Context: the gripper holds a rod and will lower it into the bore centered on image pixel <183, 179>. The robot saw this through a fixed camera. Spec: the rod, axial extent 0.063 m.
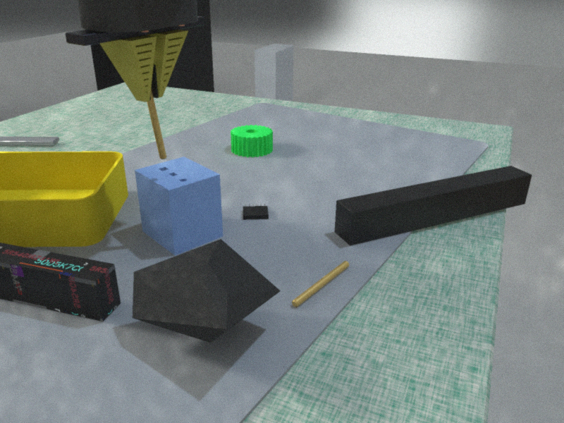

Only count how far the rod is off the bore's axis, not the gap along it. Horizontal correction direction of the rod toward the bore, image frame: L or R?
R
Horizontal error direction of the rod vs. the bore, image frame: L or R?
L
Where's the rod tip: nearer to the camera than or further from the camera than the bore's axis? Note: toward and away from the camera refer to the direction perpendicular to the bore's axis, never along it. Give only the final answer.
further
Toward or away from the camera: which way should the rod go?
Toward the camera
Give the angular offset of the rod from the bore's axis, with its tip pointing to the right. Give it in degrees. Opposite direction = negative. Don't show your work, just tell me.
6
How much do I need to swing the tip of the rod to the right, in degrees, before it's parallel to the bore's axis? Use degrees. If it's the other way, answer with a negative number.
-6
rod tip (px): (163, 158)
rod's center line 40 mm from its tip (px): (151, 105)
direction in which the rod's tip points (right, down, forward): [0.11, 0.87, 0.47]
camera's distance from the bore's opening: 39.1 cm
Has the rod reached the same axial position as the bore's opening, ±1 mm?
no
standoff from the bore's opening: 16.2 mm
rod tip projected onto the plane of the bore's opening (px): (165, 178)
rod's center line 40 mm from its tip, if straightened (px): (158, 104)
